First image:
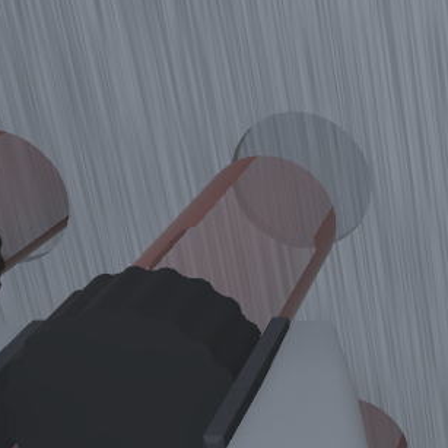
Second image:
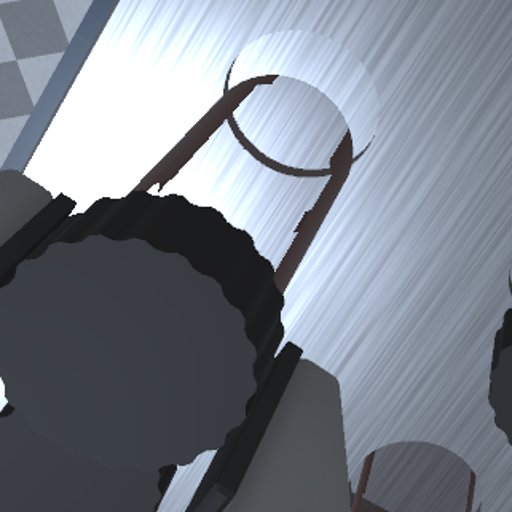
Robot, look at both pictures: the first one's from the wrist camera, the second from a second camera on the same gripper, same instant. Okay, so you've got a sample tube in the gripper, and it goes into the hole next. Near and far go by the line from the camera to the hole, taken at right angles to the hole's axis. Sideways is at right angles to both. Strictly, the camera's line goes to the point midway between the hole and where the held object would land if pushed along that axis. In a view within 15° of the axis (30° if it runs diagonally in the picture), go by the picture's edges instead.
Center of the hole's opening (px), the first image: (301, 181)
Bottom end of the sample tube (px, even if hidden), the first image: (271, 217)
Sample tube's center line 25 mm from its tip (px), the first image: (215, 295)
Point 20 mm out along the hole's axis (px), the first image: (258, 230)
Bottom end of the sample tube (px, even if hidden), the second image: (282, 142)
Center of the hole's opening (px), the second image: (301, 105)
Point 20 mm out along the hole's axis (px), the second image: (266, 165)
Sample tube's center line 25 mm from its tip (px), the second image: (221, 226)
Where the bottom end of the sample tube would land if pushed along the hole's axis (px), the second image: (305, 103)
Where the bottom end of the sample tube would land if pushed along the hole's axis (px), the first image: (300, 185)

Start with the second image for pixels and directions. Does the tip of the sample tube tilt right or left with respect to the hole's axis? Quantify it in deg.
Right, 2°

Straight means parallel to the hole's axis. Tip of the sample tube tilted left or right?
Right

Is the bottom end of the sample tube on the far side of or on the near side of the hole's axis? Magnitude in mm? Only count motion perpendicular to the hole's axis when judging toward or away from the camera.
Near side, 0.5 mm

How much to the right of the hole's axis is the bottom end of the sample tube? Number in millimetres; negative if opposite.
0.3

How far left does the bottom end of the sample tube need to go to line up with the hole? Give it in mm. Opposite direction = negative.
0.3

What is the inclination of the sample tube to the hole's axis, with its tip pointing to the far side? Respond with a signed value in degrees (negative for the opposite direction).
1

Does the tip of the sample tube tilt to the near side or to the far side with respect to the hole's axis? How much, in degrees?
Far side, 1°

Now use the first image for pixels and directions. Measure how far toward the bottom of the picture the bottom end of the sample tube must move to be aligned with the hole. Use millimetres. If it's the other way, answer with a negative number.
-0.5
